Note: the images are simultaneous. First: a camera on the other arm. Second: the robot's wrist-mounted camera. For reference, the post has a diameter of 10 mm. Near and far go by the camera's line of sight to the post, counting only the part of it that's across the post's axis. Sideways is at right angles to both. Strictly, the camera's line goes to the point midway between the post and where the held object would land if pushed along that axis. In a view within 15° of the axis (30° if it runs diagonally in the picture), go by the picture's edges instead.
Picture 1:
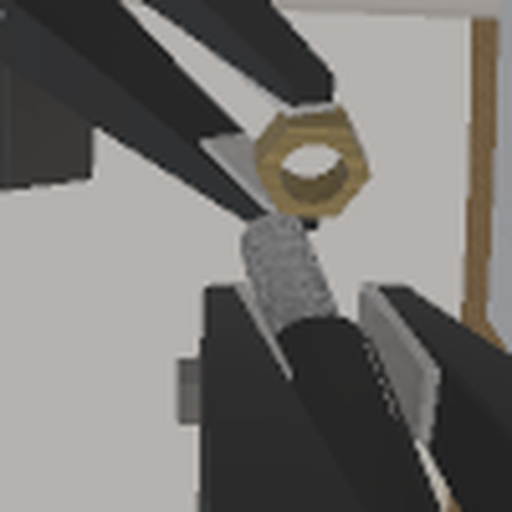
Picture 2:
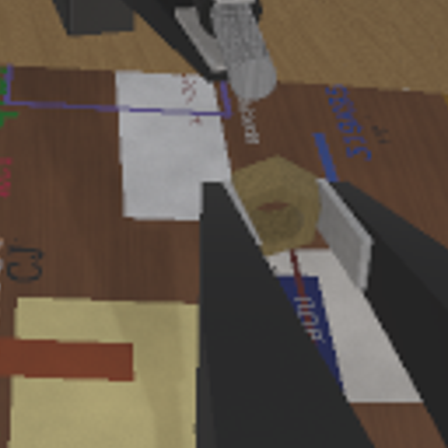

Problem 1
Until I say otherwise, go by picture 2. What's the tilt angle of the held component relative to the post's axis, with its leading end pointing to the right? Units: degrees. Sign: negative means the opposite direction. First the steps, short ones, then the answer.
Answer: Leading end at (271,191)
10 mm back along its center line: (275,228)
If it were straight, that would be at (280,224)
The difference has a component of 6.4 px to the left
At about 5.47 px/mm, that's 6.4 / 5.47 = 1.2 mm
Its back end leans asin(1.2 / 10) = 7° that way, so its leading end points to the right
Answer: 7

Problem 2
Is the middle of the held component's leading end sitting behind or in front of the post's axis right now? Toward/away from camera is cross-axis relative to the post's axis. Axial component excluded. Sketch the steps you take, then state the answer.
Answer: Picture 2: leading end at (271,191), post at (254,81)
Picture 1: leading end at (313,174), post at (273,242)
Let g be the gap along the axis, d the offset away from picture 2's camera, and s the offset to the right in picture 2
s ≈ -3.3 mm
In picture 2 it looks 20.8 mm out along the axis: 0.53 g + 0.85 d + 0.01 s = 20.8
In picture 1 it looks 7.8 mm out along the axis: 0.51 g - 0.59 d - 0.62 s = 7.8
Solving: g = 23.0 mm, d = 10.2 mm
Answer: behind

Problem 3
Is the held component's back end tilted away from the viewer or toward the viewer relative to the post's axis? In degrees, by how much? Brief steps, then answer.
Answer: If it were straight, the held component would be seen about 39° from end-on
It's seen about 44° from end-on
Its back end leans 44 - 39 = 5° away from the viewer, so its leading end points toward the viewer
Answer: 5° away
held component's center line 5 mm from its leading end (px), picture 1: (311,158)
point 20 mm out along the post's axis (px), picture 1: (250,179)
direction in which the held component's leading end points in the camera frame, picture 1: [-0.11, 0.54, -0.83]
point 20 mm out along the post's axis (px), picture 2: (272,135)
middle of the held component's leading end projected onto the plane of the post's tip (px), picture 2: (251,125)
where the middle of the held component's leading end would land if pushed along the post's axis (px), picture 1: (345,245)
